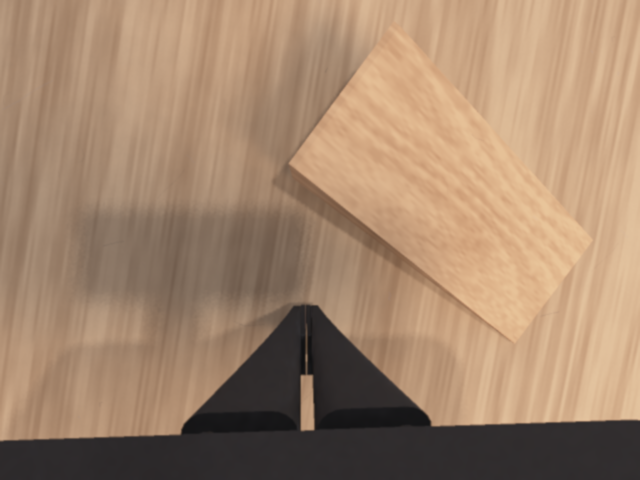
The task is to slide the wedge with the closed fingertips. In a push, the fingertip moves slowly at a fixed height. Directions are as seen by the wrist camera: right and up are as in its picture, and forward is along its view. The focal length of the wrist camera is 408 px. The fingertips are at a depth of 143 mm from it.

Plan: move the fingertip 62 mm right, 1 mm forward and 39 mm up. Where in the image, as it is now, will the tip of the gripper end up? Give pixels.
(481, 210)

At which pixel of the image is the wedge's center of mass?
(421, 182)

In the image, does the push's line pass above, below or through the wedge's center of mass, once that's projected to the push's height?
Below it

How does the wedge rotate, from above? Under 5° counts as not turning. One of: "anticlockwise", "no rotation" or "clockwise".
anticlockwise
